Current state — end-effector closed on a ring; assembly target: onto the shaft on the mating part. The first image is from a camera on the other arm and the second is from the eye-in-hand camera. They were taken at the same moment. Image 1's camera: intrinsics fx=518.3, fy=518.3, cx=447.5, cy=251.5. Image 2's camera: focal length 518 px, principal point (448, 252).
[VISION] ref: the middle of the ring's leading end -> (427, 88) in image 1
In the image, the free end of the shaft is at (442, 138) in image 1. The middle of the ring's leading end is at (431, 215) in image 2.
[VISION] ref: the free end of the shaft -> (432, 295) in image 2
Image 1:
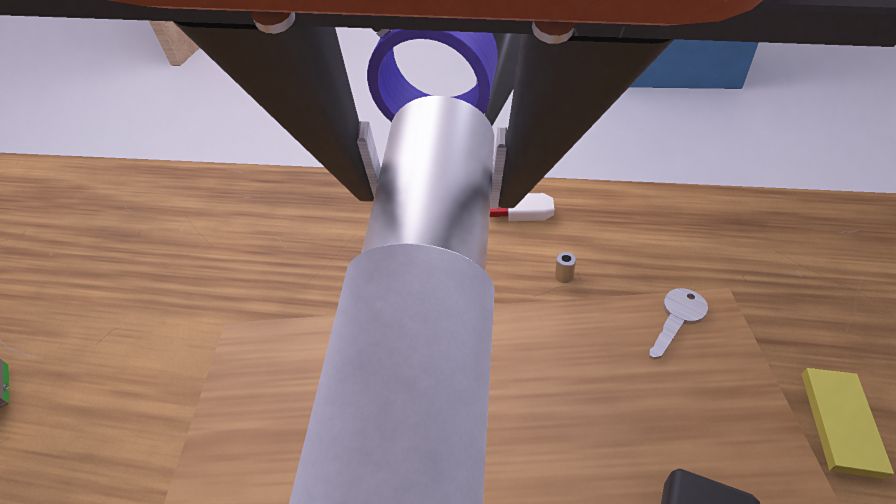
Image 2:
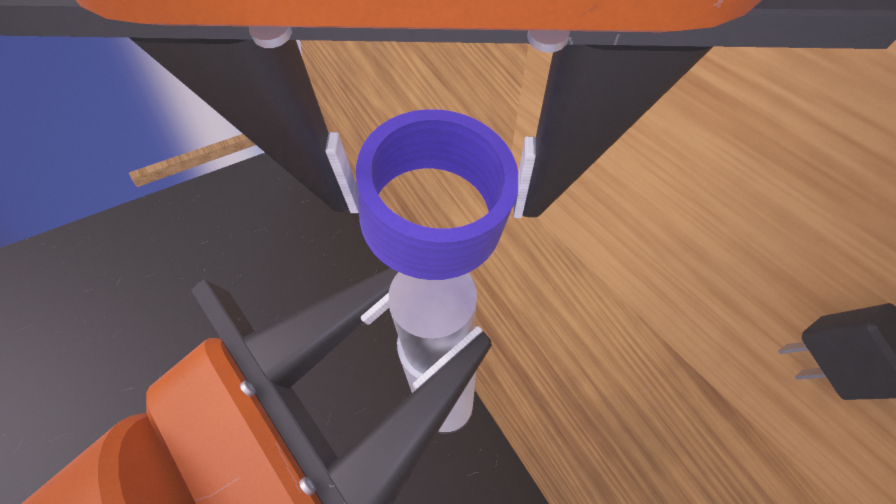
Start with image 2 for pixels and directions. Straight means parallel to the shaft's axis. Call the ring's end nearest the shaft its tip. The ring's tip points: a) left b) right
a

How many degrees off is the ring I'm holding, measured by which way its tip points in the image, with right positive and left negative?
-7°

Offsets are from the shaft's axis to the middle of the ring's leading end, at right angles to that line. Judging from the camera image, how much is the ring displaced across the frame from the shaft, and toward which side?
2 mm toward the right

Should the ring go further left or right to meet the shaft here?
left

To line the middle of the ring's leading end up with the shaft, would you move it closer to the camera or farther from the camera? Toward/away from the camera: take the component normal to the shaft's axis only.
closer
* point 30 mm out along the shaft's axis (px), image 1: (453, 62)
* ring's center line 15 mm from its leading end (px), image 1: (437, 61)
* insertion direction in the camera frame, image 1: [-0.10, 0.82, -0.56]
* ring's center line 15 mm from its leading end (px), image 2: (437, 180)
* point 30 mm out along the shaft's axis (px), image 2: (426, 245)
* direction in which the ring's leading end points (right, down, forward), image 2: [-0.11, 0.47, 0.88]
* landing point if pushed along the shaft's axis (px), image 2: (436, 264)
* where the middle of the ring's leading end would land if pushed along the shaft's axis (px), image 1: (414, 157)

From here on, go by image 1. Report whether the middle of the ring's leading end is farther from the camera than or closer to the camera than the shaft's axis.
farther

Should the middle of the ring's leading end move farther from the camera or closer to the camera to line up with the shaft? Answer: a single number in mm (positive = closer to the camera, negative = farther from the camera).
8
